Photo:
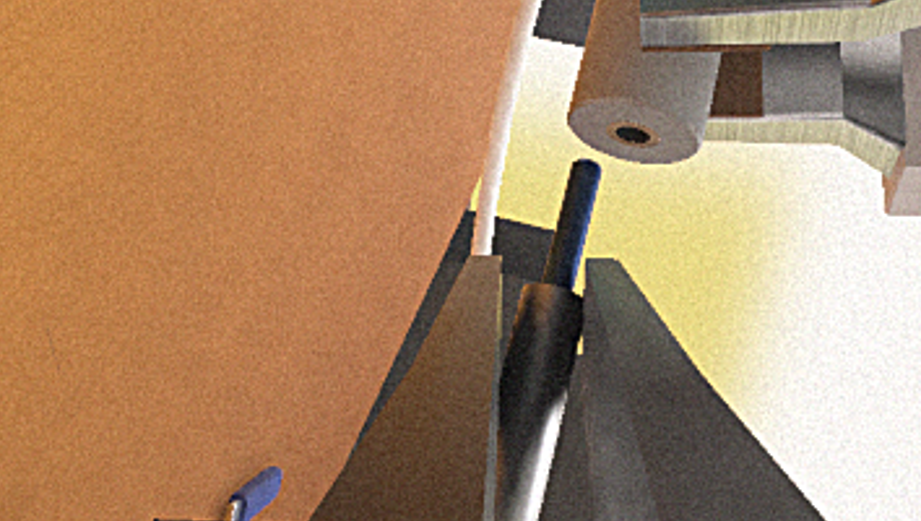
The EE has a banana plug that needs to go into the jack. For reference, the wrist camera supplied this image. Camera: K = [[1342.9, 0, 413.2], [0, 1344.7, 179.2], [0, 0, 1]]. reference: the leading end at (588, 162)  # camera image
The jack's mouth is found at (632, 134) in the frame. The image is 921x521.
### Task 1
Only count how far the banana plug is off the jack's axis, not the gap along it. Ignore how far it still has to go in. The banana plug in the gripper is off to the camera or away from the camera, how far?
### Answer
Away from the camera, 7.3 mm.
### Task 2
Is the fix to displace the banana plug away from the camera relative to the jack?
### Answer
No
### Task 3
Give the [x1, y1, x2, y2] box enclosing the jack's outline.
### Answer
[615, 126, 650, 142]
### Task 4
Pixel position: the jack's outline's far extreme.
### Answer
(630, 141)
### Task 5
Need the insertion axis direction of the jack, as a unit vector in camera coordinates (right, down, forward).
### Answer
[0.26, -0.89, 0.37]
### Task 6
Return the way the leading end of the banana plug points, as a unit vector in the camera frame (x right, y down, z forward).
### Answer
[0.26, -0.90, 0.33]
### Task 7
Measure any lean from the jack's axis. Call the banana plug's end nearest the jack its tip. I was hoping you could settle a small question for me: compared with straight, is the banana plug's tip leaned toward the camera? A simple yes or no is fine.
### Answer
Yes
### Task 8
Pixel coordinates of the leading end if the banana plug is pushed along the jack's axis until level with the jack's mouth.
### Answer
(591, 150)
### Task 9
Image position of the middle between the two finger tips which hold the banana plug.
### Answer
(541, 320)
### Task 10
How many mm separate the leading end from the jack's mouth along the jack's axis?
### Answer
1.7 mm
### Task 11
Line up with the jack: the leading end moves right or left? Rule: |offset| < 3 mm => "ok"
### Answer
right
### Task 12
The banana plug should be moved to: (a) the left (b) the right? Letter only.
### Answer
b
